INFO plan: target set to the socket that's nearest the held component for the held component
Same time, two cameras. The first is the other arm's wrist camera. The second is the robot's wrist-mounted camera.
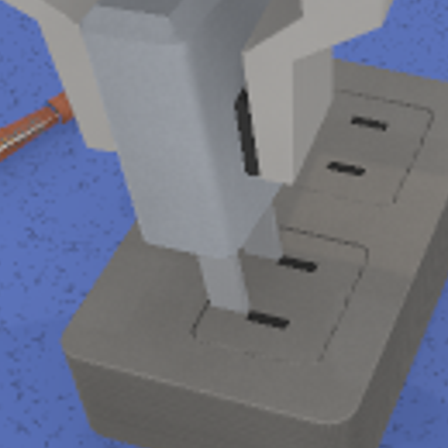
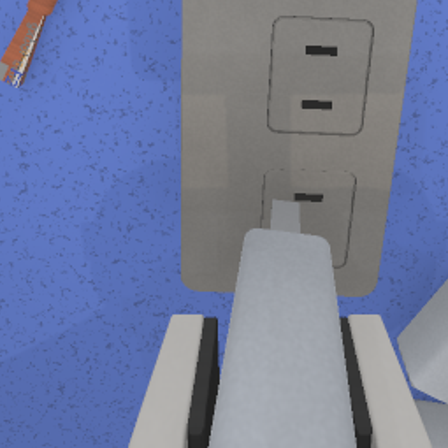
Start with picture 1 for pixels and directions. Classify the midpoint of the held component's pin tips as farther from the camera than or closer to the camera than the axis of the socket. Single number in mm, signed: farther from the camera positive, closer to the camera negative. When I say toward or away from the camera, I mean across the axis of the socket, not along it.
2
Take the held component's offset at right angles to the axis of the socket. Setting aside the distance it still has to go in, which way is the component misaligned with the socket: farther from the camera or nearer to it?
Farther
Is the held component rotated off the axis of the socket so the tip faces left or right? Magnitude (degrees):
2.7° right
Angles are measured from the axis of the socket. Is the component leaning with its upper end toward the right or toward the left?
Its upper end is leaning toward the left.
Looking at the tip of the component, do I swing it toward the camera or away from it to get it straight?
Away
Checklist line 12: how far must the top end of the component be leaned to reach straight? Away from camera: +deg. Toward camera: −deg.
-5.0°
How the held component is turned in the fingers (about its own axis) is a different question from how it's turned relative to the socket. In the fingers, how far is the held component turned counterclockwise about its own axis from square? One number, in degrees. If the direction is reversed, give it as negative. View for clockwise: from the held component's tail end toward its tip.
-5.0
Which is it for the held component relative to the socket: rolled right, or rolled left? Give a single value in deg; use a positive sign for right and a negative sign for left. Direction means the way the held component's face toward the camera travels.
-2.0
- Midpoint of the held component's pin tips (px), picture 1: (247, 281)
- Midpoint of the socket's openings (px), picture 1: (282, 291)
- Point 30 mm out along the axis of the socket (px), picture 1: (265, 160)
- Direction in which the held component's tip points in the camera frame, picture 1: [0.05, 0.72, 0.69]
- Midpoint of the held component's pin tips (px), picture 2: (283, 226)
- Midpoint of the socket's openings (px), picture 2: (306, 220)
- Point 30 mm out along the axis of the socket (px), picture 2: (327, 349)
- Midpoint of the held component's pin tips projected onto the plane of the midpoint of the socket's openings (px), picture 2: (282, 222)
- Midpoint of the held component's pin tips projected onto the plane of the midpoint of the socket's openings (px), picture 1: (248, 286)
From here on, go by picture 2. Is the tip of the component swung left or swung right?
It's swung right.
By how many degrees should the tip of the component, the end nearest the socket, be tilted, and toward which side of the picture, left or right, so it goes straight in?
4.2° to the left
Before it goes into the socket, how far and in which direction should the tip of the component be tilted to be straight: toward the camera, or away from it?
3.8° toward the camera
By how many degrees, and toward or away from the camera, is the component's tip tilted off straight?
3.8 degrees, away from the camera.
